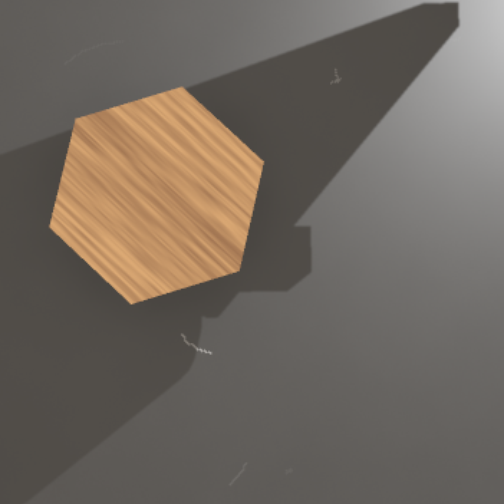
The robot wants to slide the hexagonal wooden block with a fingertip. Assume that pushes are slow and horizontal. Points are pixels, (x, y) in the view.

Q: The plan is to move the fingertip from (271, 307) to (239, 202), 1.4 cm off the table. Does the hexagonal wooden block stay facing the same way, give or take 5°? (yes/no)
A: no
